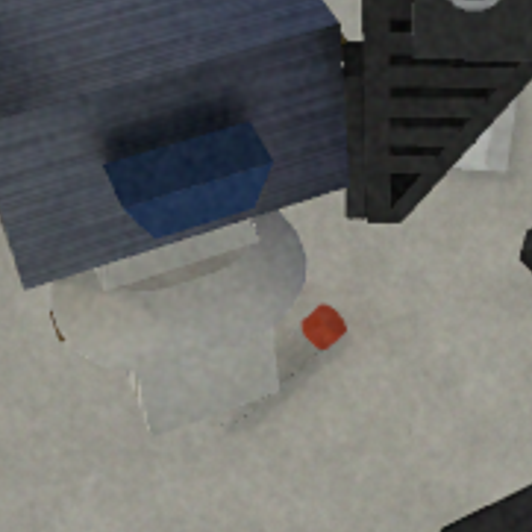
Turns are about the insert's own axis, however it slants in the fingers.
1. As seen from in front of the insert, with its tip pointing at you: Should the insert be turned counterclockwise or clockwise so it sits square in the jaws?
Counterclockwise

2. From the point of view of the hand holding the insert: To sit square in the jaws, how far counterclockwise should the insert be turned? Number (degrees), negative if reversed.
-25

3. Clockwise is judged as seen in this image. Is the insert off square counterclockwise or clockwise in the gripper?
Counterclockwise
